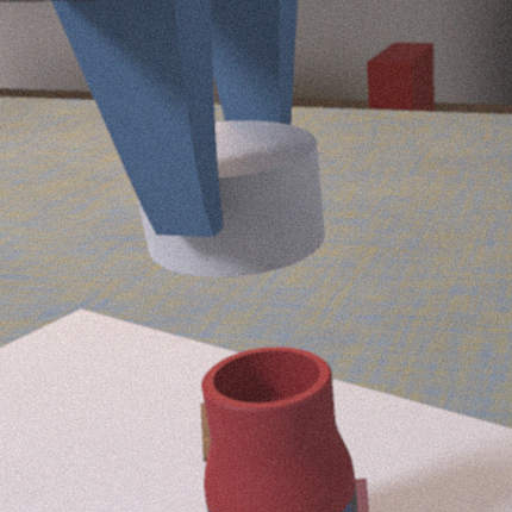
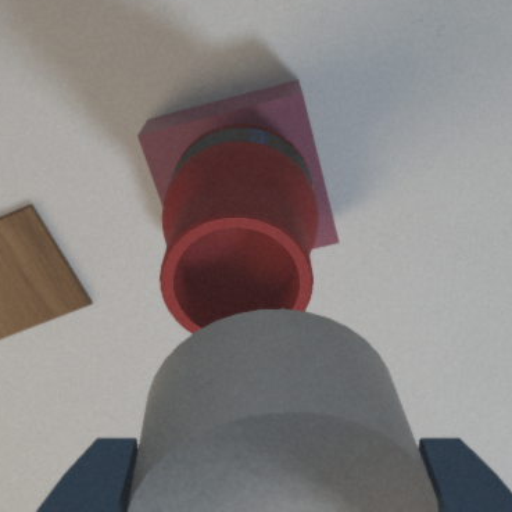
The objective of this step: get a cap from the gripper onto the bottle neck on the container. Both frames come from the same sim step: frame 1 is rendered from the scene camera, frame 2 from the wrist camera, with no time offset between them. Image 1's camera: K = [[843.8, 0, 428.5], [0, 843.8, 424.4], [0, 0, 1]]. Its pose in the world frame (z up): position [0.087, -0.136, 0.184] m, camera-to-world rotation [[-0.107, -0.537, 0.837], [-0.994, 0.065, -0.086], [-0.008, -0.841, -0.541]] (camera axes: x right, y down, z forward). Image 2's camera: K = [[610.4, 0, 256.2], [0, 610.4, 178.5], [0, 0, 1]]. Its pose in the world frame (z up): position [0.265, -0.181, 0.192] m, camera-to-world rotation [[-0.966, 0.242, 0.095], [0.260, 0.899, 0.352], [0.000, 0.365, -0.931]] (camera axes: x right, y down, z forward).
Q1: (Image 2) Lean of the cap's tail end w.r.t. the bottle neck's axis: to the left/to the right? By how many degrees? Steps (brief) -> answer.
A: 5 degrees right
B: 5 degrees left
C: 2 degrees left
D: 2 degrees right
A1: Leading end at [271, 414]
10 mm back along its center line: [276, 463]
If it were straight, that would be at [273, 463]
The difference has a component of 3.0 px to the right
At about 6.77 px/mm, that's 3.0 / 6.77 = 0.4 mm
Its tail end leans asin(0.4 / 10) = 2° that way, so its leading end points to the left
So: D
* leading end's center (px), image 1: [238, 240]
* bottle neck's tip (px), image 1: [266, 375]
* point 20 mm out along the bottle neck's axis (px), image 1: [258, 307]
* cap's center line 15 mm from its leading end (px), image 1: [229, 177]
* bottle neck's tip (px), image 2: [236, 284]
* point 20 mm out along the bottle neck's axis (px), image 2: [233, 338]
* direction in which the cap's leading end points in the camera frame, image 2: [-0.04, -0.36, 0.93]
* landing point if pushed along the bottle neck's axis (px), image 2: [267, 284]
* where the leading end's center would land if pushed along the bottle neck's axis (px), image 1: [258, 388]
